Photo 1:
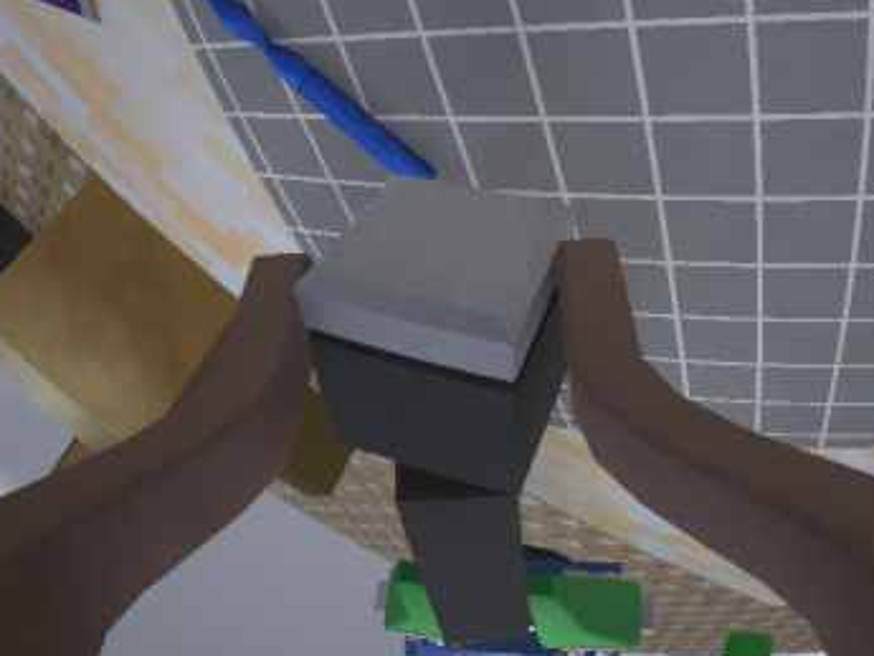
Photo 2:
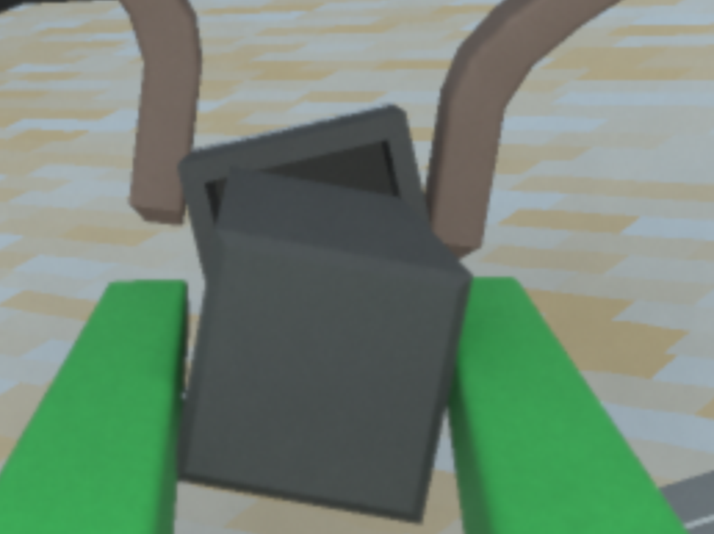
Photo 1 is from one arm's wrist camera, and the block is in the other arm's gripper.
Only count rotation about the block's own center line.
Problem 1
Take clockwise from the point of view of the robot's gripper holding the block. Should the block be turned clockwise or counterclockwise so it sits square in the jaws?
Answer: Counterclockwise
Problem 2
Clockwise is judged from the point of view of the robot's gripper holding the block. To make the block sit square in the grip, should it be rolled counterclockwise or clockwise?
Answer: Counterclockwise
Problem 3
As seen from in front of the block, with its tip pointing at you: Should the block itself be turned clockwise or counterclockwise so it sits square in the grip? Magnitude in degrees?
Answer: 11° clockwise
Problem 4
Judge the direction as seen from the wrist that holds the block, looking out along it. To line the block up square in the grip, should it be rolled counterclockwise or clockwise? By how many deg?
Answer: 11° counterclockwise
